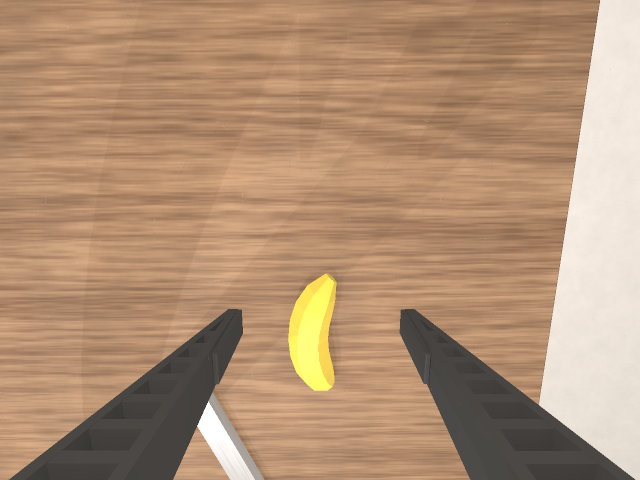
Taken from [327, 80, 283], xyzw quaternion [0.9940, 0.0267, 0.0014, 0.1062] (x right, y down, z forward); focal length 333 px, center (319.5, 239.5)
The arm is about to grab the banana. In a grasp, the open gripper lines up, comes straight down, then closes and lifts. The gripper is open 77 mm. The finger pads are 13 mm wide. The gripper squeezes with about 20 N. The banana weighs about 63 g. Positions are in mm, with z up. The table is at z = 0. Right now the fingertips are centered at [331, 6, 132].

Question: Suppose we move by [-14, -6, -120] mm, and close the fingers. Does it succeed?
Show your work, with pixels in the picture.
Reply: Open fingertips: [258, 262] and [349, 262]
Their height above the table: 12 mm
Way in: clear.
Between the pads: nothing. They close 8 mm to the side of it.
Answer: No.

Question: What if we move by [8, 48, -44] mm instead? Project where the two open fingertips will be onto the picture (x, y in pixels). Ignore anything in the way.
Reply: [273, 213] and [404, 213]

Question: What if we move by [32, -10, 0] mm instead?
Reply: [306, 342] and [461, 342]
